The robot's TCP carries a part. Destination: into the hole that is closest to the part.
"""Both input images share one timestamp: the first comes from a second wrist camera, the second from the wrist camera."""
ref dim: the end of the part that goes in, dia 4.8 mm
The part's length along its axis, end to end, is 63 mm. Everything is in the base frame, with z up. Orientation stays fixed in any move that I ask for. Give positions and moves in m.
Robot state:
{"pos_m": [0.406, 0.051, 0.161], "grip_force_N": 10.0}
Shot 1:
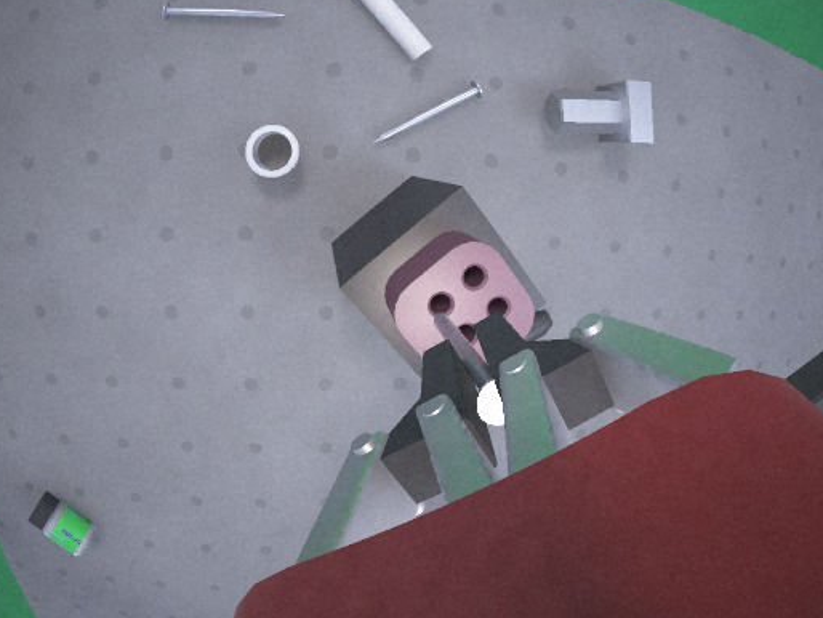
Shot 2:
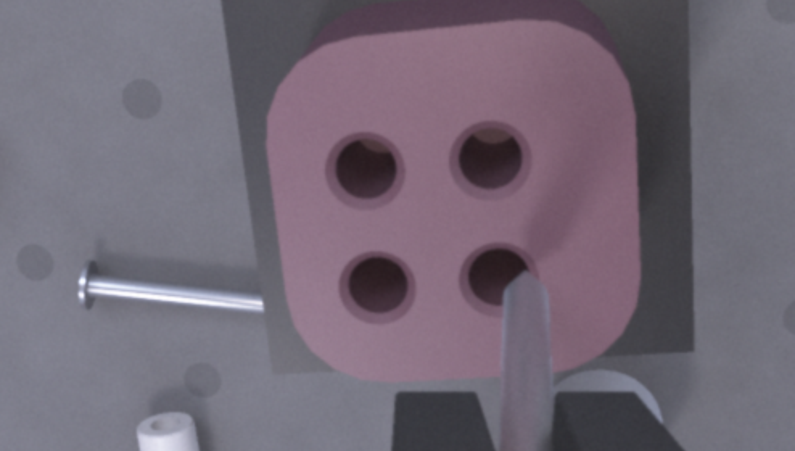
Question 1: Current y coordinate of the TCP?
0.051

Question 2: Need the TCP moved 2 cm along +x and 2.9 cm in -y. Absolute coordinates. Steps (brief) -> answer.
Now at [0.406, 0.051, 0.161]
Move by [0.020, -0.029, 0.000]
x: 0.406 + 0.020 = 0.426
y: 0.051 - 0.029 = 0.022
z: 0.161 + 0.000 = 0.161
=> [0.426, 0.022, 0.161]

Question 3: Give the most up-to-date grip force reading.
10.0 N
